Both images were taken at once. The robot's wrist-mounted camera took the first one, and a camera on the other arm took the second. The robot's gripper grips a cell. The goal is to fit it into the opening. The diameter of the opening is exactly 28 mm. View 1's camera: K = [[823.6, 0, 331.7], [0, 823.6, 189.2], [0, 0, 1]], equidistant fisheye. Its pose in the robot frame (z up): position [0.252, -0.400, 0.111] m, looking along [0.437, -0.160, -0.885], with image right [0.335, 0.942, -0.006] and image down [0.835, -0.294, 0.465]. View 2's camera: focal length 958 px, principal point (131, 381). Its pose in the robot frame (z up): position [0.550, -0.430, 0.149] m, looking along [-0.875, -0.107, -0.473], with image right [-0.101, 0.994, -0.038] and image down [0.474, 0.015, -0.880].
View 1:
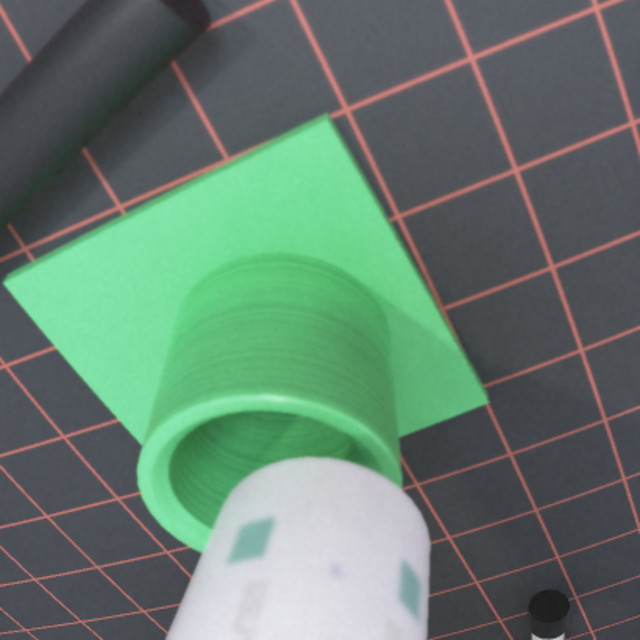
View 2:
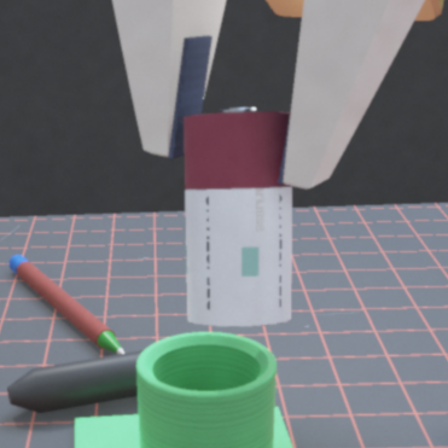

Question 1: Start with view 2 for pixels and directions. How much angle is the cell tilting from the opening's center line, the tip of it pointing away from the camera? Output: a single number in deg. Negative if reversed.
-16

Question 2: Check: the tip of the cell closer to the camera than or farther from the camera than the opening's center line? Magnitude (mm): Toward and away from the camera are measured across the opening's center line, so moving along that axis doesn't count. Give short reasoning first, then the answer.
View 2: tip at (238, 319), opening at (206, 361)
View 1: tip at (322, 544), opening at (268, 494)
Let g be the gap along the axis, d the offset away from view 2's camera, and s the offset to the right in view 2
s ≈ 8.3 mm
In view 2 it looks 10.5 mm out along the axis: 0.89 g + 0.46 d - 0.01 s = 10.5
In view 1 it looks 5.7 mm out along the axis: 0.76 g - 0.59 d - 0.29 s = 5.7
Solving: g = 11.4 mm, d = 0.9 mm
Answer: 0.9 mm farther

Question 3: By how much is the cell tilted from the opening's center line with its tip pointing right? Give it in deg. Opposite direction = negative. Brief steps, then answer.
Tip at (238, 319)
50 mm back along its center line: (237, 114)
If it were straight, that would be at (242, 119)
The difference has a component of 3.9 px left
At about 4.29 px/mm, that's 3.9 / 4.29 = 0.9 mm
Its tail end leans asin(0.9 / 50) = 1° that way, so its tip points right
Answer: 1
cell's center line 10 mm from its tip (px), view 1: (311, 596)
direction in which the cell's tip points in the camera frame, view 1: [0.12, -0.22, 0.97]
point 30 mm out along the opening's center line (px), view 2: (206, 251)
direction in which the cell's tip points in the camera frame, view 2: [0.03, 0.98, 0.21]
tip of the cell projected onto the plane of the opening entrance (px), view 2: (238, 360)
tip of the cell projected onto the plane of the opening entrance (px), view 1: (323, 477)
